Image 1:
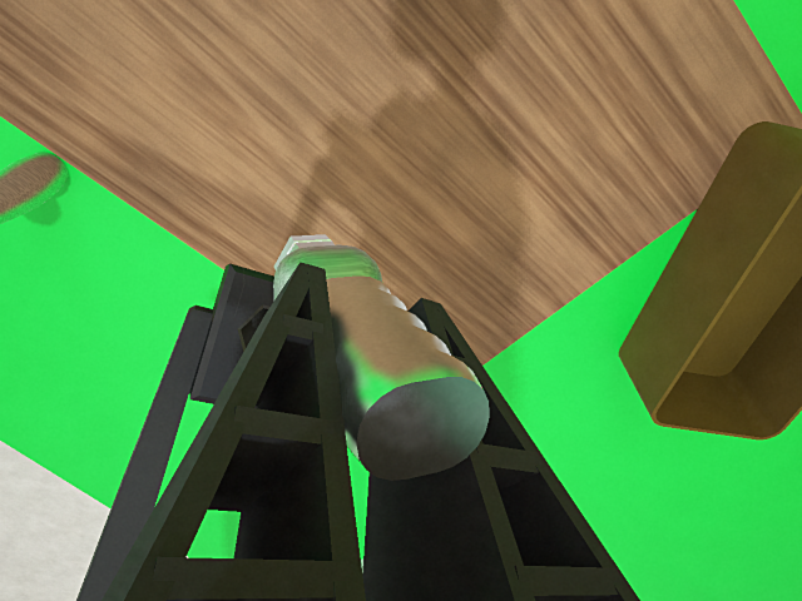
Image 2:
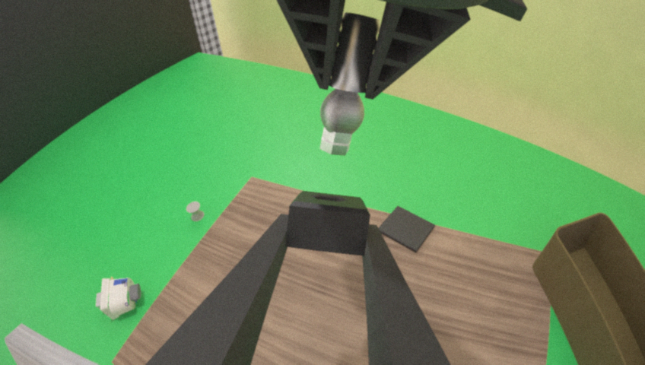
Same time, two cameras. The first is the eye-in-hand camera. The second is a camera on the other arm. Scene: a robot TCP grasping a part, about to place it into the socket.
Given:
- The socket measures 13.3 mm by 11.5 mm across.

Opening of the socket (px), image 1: [271, 337]
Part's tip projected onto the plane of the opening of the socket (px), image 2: [329, 192]
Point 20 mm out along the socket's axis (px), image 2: [334, 145]

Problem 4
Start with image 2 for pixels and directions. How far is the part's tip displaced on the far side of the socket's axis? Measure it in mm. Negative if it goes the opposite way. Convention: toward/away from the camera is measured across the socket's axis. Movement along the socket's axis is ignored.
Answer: 16

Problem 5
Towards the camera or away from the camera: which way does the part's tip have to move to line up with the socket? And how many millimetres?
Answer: Towards, 16 mm

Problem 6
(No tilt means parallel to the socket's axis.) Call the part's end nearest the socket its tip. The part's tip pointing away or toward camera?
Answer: away

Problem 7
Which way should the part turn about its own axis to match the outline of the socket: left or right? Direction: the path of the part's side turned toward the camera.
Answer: Left

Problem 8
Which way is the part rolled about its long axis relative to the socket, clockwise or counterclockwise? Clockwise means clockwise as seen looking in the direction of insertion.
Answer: Counterclockwise
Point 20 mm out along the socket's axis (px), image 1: [287, 346]
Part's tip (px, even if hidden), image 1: [307, 263]
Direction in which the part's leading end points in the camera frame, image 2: [-0.18, 0.89, 0.42]

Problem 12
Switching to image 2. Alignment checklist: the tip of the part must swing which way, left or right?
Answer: right
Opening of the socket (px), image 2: [328, 197]
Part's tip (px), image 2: [334, 150]
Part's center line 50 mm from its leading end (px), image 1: [400, 393]
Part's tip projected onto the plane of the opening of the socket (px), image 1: [290, 266]
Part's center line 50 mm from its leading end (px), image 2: [358, 33]

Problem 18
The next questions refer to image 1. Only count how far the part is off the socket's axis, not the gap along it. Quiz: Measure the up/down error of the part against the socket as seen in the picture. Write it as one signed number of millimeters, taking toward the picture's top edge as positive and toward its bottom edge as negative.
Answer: +16 mm

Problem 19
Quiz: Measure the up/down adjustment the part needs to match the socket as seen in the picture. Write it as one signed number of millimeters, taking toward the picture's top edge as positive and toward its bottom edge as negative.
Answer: -16 mm

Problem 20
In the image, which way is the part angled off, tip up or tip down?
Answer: Tip up

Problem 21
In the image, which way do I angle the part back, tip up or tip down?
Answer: Tip down
